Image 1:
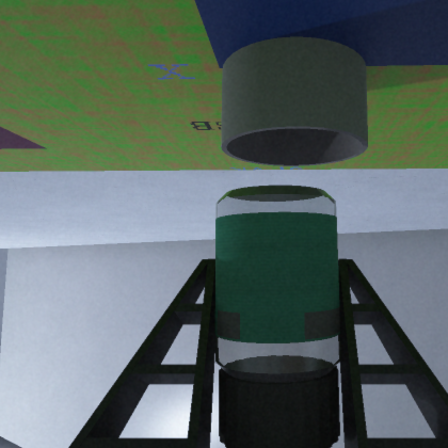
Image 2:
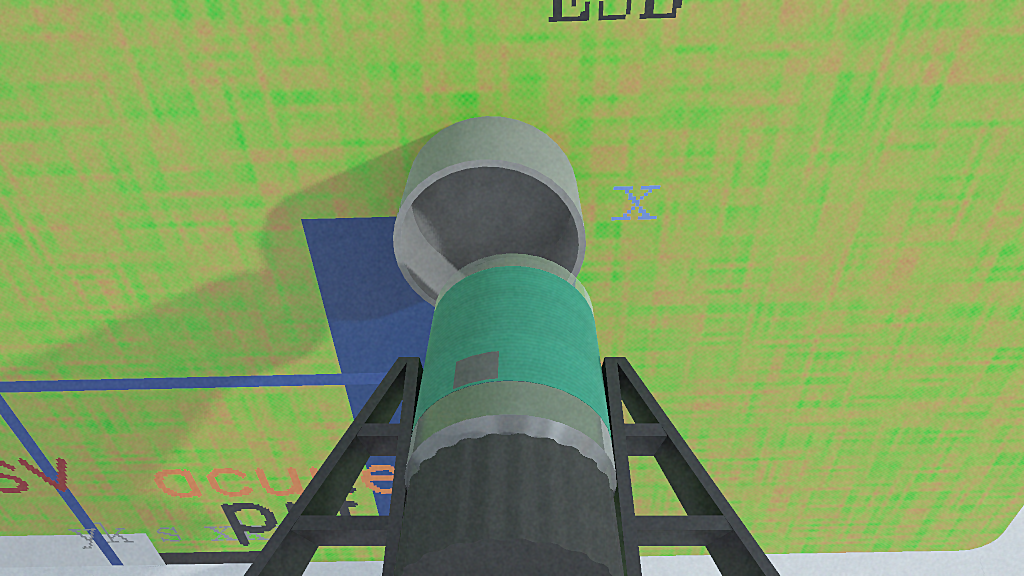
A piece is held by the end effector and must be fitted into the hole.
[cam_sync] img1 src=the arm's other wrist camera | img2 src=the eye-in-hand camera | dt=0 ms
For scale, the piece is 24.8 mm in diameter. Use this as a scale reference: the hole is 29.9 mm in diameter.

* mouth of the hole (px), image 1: [294, 149]
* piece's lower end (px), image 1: [275, 194]
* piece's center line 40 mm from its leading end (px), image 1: [278, 394]
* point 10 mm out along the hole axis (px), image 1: [294, 193]
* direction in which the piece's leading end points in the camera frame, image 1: [-0.01, -0.99, 0.12]
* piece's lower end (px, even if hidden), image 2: [513, 311]
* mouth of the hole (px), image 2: [489, 248]
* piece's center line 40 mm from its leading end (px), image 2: [509, 541]
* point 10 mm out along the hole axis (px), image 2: [487, 283]
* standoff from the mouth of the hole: 11 mm
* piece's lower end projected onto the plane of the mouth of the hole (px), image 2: [513, 272]
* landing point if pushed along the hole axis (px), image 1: [275, 143]
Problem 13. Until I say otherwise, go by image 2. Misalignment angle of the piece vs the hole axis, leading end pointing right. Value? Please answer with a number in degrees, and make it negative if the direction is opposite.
1
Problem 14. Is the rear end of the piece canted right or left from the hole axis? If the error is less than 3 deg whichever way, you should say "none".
none
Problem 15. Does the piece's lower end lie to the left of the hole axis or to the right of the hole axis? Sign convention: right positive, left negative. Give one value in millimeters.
4
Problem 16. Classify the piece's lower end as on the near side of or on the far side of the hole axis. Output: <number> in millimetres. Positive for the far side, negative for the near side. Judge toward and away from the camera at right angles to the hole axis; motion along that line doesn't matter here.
5
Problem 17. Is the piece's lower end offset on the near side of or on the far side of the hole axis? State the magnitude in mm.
far side, 5 mm
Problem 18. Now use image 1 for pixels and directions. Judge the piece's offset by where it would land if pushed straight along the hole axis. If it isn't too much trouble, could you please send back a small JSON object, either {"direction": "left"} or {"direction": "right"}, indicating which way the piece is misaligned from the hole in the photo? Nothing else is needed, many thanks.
{"direction": "left"}
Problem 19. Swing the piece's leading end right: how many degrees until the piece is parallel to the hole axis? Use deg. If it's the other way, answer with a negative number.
1
